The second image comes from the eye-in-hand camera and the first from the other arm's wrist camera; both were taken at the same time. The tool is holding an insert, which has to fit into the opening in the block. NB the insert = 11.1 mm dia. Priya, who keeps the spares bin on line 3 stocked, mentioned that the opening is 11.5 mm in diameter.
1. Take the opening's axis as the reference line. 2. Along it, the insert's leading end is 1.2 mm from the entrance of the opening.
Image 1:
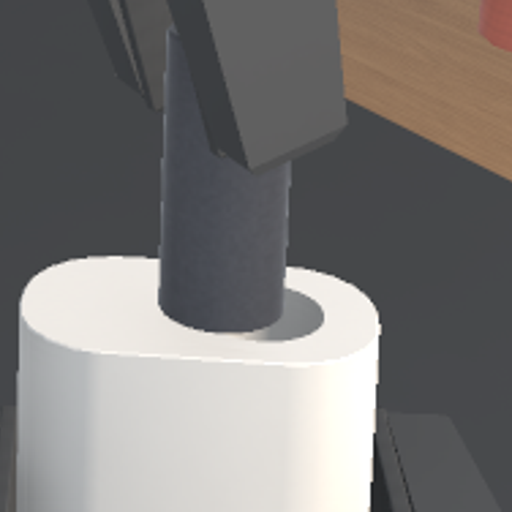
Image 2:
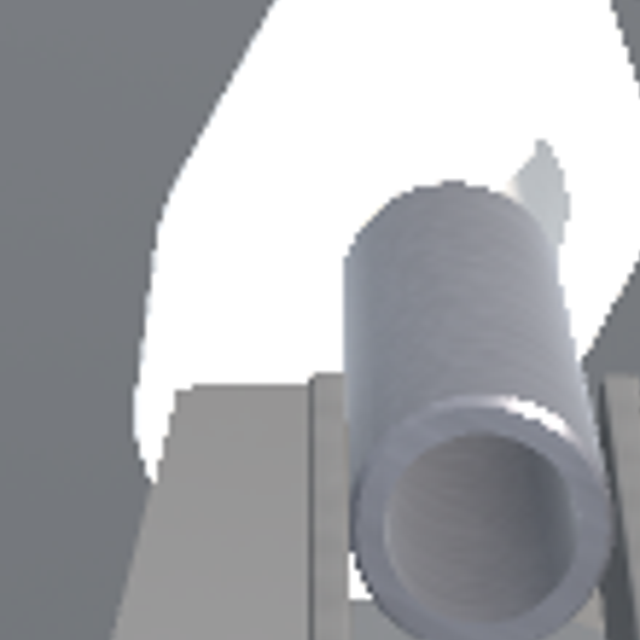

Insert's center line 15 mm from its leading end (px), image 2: (467, 423)
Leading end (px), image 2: (450, 289)
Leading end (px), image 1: (220, 304)
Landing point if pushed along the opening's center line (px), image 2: (449, 280)
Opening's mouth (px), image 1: (259, 311)
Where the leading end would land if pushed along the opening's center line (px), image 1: (220, 316)
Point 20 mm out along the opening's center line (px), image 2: (479, 376)

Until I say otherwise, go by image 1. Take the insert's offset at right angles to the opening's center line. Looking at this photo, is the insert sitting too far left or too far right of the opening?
It's sitting too far left.

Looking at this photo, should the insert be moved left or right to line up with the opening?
It should be moved right.
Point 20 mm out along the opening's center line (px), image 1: (268, 94)

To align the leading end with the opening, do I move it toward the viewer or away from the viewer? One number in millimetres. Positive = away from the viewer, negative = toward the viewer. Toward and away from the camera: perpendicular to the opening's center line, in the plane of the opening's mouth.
2

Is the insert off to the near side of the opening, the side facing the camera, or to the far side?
near
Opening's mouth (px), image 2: (455, 206)
